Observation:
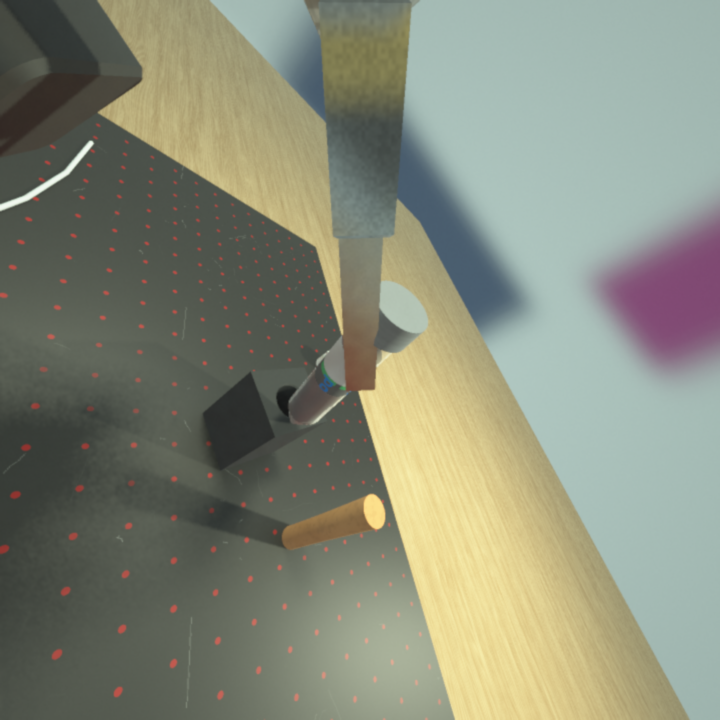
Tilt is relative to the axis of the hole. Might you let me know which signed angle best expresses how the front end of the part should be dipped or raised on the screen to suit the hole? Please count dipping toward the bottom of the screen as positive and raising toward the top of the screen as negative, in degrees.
-8.0°

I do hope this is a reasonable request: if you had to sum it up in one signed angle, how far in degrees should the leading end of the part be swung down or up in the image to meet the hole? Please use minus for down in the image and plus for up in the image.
+8.0°

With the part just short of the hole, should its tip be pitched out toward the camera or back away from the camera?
Out toward the camera

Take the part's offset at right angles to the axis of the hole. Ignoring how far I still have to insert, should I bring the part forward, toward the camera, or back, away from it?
I should bring it back.

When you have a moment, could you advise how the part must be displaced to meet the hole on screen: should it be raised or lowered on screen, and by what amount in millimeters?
Raised, 10.0 mm

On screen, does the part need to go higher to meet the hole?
Yes
